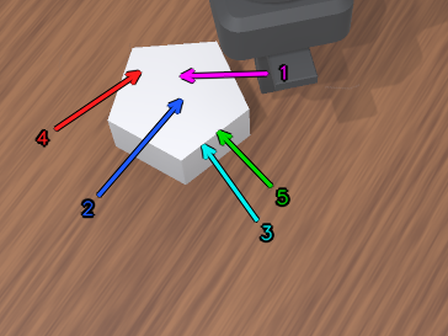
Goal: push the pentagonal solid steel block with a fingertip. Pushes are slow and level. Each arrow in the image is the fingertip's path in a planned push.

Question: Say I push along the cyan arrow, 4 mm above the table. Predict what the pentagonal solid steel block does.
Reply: It slides along with almost no turn.
